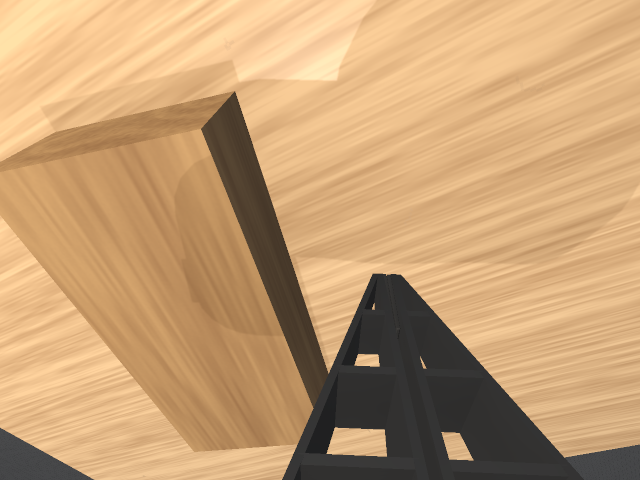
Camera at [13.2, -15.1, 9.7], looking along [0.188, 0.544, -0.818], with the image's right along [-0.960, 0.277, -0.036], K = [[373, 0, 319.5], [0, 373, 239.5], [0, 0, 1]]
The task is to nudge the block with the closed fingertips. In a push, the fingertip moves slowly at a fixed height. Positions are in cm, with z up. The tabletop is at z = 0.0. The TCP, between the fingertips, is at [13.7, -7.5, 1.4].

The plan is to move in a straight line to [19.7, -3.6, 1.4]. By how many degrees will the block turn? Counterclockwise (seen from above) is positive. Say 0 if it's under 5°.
-30

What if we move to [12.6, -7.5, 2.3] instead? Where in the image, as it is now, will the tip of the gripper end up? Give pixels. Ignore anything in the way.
[428, 301]

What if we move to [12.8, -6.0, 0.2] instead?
[415, 289]

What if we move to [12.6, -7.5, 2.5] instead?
[427, 306]
